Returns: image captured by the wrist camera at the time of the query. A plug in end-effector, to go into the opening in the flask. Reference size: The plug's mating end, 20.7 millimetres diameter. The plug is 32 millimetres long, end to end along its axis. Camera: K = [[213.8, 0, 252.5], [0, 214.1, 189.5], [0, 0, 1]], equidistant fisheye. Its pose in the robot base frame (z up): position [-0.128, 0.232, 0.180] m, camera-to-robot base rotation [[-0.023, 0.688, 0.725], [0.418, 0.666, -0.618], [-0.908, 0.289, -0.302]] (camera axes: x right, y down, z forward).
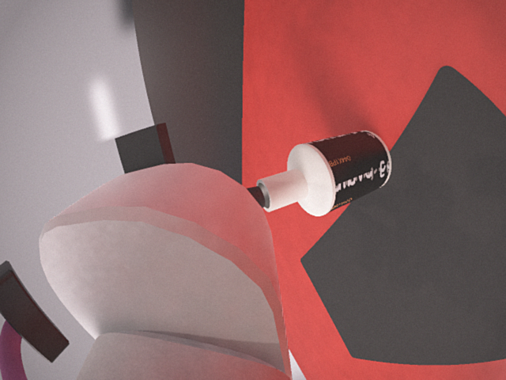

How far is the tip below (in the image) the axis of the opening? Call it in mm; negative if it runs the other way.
-0.1
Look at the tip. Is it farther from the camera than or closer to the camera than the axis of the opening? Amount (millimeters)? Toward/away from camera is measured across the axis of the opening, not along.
Hard to tell from this view: probably between 2.0 mm closer and 8.0 mm farther. I'd look again from closer, or from another side.
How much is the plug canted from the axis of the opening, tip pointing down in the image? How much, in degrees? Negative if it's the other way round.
+0.2
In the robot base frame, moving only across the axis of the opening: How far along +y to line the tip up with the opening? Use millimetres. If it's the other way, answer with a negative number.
0.0
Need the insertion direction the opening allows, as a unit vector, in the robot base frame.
[0.00, 0.00, -1.00]
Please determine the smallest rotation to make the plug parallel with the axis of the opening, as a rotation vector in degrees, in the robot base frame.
[0, 0, 0]
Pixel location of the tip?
[260, 196]
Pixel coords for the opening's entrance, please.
[263, 195]
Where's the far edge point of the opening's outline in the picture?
[259, 197]
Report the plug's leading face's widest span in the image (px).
22 px
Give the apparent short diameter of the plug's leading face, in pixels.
7 px
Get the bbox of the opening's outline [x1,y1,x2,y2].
[257, 182, 270, 208]
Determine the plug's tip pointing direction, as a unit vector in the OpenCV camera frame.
[0.91, -0.29, 0.30]
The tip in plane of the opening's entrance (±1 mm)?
No
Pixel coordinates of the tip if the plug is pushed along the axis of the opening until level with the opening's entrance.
[263, 195]
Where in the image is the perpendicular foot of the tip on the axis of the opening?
[260, 196]
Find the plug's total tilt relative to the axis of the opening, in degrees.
0.2 degrees
